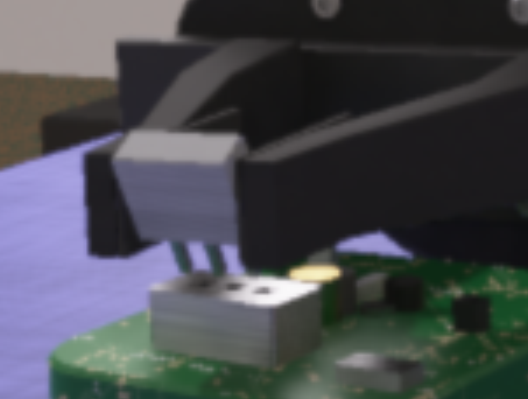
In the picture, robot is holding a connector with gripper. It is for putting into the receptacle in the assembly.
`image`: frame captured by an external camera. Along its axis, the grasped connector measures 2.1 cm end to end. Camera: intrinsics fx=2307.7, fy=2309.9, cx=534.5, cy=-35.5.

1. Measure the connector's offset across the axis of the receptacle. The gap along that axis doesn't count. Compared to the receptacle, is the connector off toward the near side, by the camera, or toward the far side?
Toward the near side, 4 mm.
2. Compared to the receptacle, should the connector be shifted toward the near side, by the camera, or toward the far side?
Toward the far side, 4 mm.
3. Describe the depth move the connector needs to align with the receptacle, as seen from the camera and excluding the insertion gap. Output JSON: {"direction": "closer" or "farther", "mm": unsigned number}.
{"direction": "farther", "mm": 4}
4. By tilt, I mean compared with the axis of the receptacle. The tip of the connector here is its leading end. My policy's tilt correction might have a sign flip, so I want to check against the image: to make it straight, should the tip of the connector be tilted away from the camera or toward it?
The tip should be tilted toward the camera.
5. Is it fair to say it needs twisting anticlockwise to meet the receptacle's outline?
No
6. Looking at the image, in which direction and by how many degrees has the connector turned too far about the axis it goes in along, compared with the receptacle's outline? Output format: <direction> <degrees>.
counterclockwise 9
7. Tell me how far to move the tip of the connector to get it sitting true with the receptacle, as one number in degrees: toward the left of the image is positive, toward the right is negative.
13°
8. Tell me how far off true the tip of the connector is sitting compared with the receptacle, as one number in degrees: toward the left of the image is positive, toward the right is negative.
-13°
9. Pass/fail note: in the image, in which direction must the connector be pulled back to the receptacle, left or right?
Right
